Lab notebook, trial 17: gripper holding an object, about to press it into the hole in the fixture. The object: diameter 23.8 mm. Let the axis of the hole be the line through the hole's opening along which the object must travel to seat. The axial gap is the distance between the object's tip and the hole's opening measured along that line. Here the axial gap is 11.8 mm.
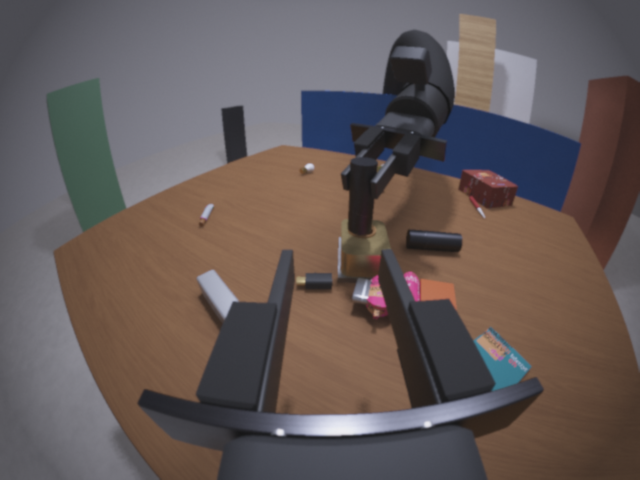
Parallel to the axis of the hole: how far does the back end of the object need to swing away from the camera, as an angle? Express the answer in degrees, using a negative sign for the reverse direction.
2
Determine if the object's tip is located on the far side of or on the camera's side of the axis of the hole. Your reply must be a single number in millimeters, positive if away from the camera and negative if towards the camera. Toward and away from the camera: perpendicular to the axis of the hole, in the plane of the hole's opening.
-19.5
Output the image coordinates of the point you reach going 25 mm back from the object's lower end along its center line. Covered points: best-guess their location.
(361, 205)
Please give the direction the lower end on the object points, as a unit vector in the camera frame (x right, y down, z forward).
[0.01, 0.82, 0.57]
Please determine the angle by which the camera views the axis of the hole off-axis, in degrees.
59
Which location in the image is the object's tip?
(359, 228)
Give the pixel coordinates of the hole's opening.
(362, 228)
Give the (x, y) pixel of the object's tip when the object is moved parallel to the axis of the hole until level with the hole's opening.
(358, 238)
